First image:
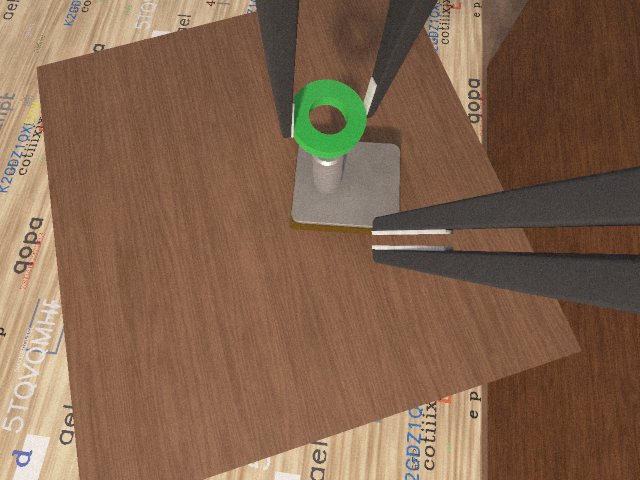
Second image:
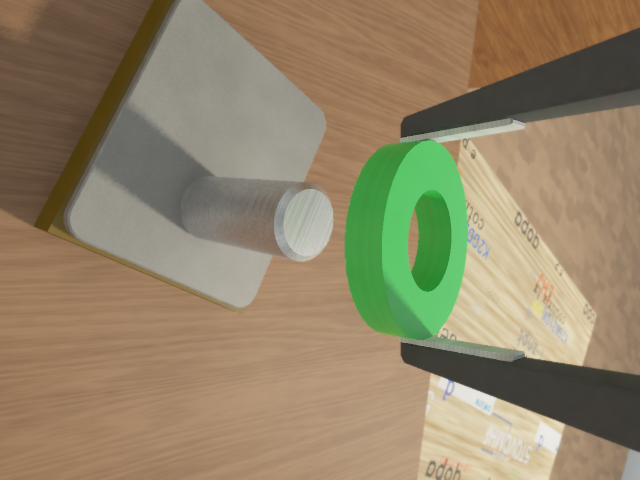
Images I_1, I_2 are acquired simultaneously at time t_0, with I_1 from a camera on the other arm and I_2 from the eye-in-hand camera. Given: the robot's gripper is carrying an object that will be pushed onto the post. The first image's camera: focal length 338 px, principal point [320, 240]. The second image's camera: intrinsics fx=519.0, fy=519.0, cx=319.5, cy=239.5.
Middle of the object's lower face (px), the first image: [326, 122]
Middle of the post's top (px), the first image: [328, 149]
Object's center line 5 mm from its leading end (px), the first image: [327, 119]
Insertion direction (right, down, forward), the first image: [0.02, 0.26, 0.97]
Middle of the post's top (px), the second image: [309, 222]
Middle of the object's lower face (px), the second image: [396, 239]
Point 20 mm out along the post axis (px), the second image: [358, 229]
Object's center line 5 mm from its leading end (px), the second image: [414, 239]
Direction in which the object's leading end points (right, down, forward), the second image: [-0.80, -0.05, 0.60]
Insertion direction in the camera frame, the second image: [-0.69, -0.12, 0.71]
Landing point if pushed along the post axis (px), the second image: [307, 225]
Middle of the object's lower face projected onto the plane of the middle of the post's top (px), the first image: [326, 149]

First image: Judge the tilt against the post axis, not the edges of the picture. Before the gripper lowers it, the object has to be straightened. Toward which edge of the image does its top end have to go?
Left

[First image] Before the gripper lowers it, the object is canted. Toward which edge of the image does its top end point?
Right

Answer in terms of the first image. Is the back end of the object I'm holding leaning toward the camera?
Yes.

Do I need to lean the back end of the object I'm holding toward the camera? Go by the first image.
No.
